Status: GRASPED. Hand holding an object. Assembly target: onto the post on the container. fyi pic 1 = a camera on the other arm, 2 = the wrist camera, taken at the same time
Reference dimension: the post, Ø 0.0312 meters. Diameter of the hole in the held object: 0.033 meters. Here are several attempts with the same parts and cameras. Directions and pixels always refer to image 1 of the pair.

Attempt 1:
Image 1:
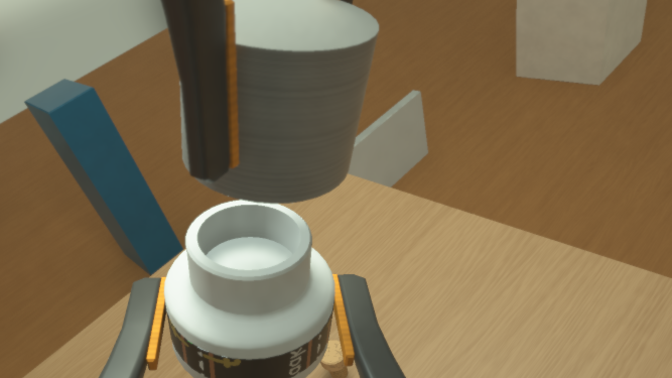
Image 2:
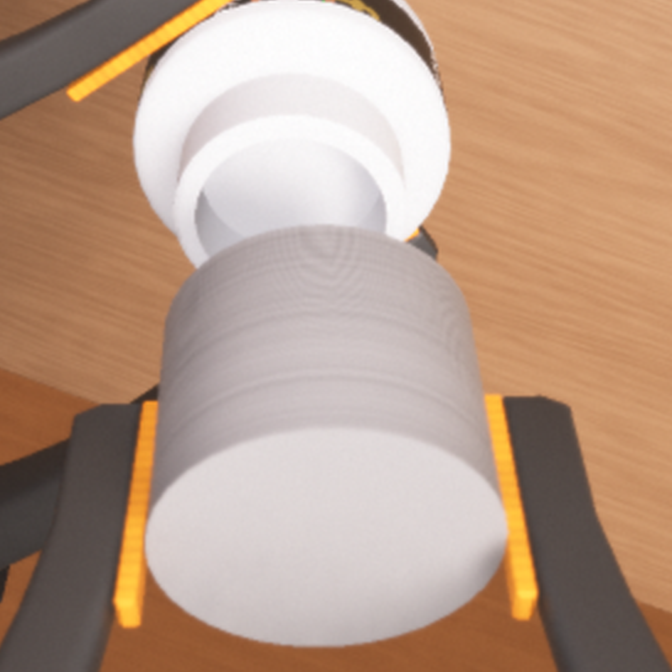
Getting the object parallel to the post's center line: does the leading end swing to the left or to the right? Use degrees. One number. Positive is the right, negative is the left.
4
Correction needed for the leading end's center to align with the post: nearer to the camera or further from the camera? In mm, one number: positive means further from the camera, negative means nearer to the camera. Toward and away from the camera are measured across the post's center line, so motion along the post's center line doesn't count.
-1.4

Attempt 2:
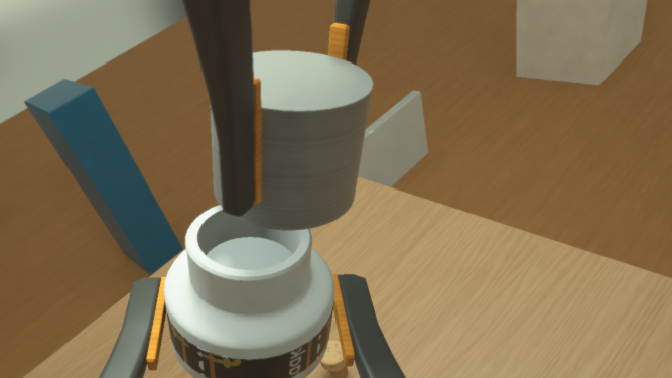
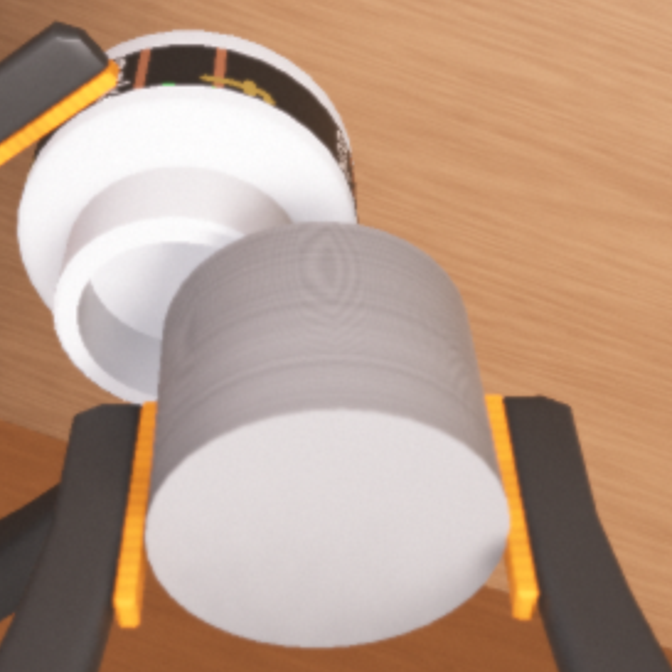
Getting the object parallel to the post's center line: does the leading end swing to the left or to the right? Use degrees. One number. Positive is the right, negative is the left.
1
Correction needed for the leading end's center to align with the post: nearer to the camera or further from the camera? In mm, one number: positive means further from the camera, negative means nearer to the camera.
-14.2

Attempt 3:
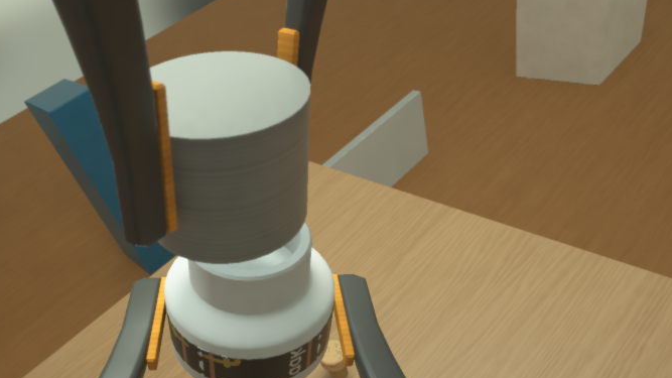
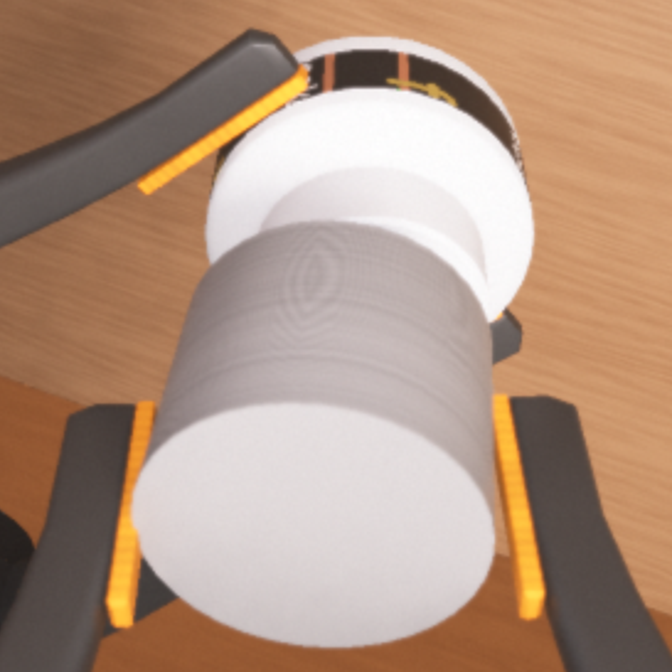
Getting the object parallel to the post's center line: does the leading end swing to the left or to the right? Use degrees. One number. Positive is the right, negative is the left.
-3
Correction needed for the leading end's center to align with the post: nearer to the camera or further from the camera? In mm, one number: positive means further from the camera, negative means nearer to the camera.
1.0

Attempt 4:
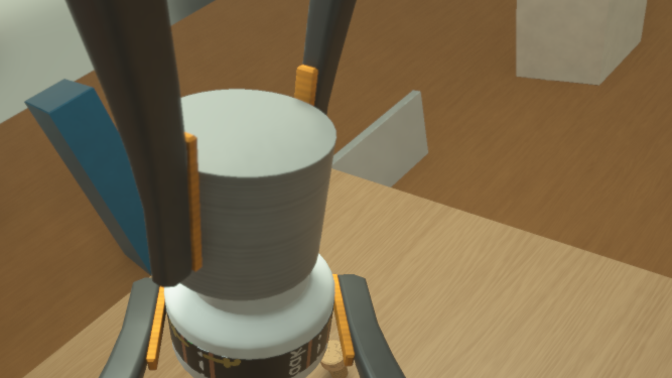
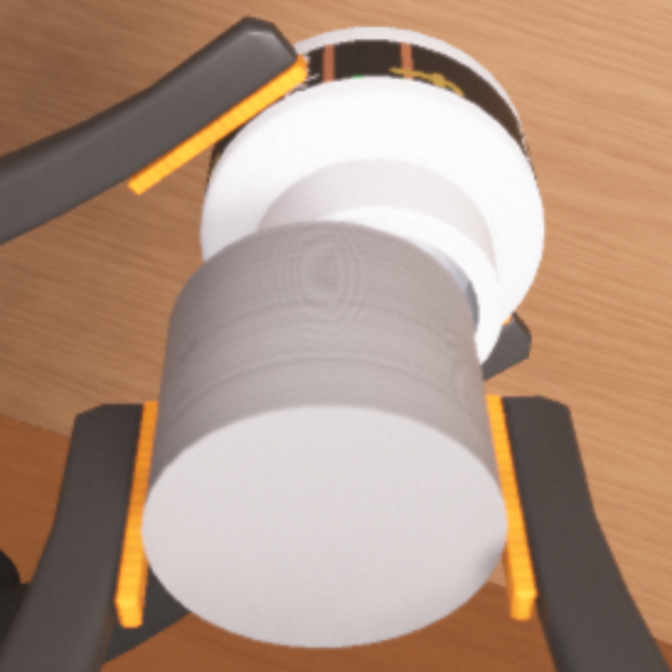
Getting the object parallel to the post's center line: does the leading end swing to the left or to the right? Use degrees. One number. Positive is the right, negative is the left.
2
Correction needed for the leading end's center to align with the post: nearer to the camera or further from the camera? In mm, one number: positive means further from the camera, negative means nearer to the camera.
6.3

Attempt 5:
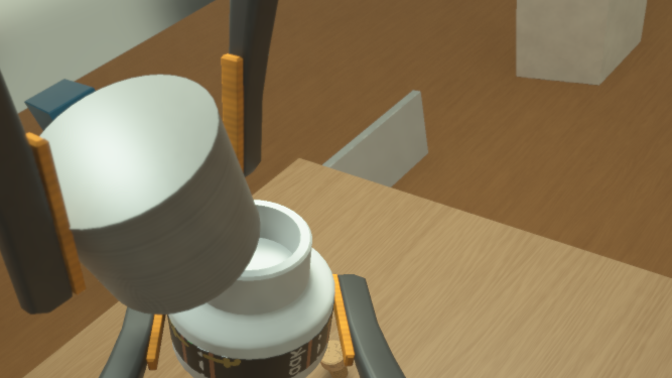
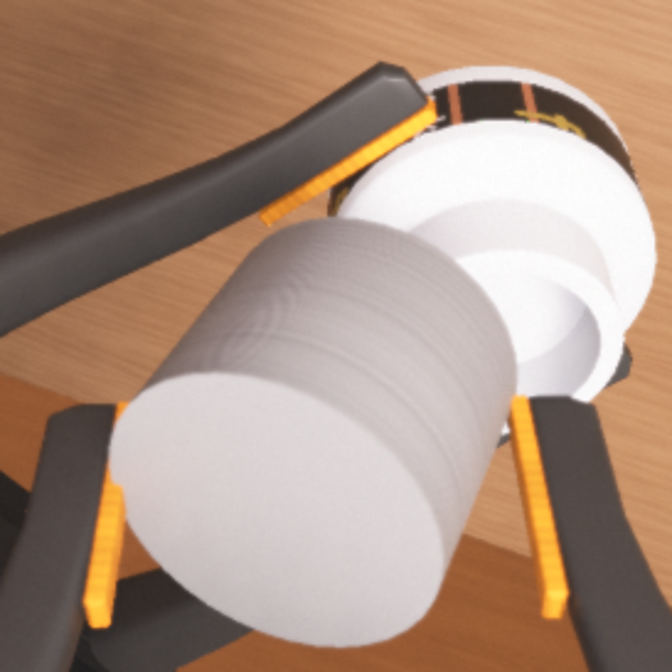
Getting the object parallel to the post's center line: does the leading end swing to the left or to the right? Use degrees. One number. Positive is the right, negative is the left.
-16
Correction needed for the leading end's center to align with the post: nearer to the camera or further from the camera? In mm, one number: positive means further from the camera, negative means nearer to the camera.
8.5

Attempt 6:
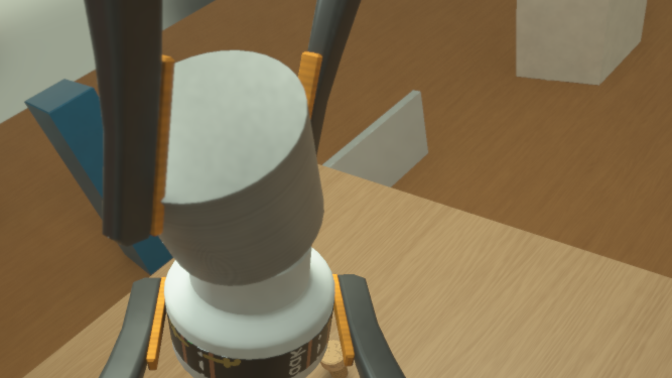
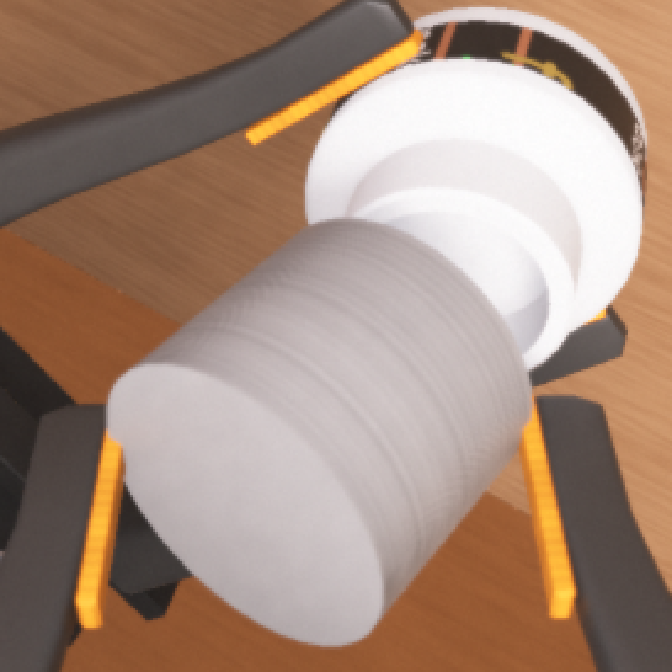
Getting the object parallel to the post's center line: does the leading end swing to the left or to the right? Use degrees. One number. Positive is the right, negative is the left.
-12
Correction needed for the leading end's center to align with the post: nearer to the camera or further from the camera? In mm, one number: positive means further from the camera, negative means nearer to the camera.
4.3
